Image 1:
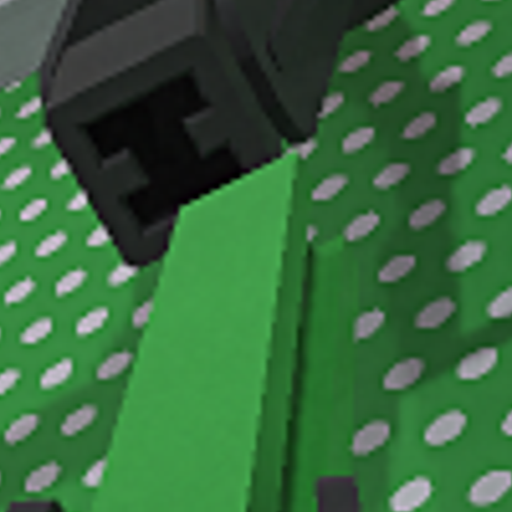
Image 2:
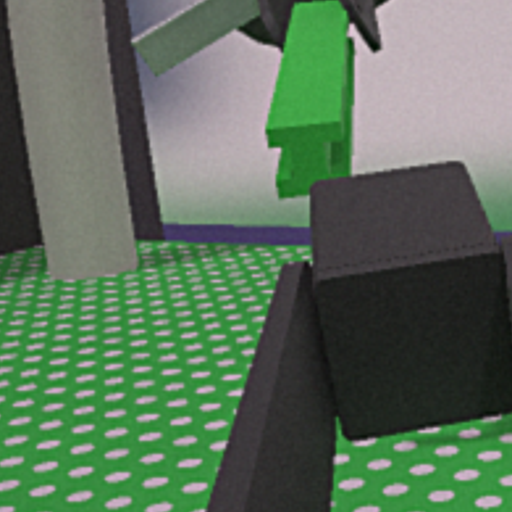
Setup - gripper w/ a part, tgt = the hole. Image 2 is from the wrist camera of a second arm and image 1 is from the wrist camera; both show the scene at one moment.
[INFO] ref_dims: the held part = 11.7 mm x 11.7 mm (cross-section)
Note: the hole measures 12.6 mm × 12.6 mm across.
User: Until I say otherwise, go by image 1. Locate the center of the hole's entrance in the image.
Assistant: [165, 154]
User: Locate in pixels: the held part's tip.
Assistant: [270, 236]
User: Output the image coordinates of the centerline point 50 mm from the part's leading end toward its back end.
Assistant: [236, 449]
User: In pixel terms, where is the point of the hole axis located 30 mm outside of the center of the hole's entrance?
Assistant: [158, 236]
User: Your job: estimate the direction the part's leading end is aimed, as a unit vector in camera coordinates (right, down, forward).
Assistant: [-0.05, -0.45, 0.89]
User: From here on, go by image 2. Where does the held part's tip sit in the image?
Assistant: [308, 160]
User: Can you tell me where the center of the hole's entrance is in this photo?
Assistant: [398, 243]
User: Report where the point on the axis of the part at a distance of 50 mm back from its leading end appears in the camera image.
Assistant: [319, 73]
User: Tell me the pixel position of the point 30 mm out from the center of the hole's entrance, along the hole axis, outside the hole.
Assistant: [382, 168]
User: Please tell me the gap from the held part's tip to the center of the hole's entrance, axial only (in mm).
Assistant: 43.0 mm
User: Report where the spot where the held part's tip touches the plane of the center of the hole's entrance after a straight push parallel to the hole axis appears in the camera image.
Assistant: [313, 266]
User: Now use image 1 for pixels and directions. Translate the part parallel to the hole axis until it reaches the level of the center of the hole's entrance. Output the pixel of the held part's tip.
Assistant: [263, 119]
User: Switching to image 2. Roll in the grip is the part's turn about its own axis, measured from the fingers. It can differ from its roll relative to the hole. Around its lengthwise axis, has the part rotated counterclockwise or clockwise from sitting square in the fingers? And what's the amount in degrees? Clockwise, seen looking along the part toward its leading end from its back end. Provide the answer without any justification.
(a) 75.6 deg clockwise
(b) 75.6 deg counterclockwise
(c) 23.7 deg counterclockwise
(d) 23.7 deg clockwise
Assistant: c
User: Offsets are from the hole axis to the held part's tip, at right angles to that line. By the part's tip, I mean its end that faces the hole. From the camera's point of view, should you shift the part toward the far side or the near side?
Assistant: The near side
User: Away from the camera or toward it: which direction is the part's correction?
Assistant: Toward the camera.
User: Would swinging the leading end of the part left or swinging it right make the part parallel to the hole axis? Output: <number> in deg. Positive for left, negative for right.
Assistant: -3.3
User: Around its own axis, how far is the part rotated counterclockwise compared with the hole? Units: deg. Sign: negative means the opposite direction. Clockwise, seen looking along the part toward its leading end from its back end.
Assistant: 0.4
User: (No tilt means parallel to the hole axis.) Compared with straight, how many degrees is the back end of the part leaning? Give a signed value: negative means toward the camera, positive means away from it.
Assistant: -1.6°
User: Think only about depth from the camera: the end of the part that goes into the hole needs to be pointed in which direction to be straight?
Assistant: Toward the camera
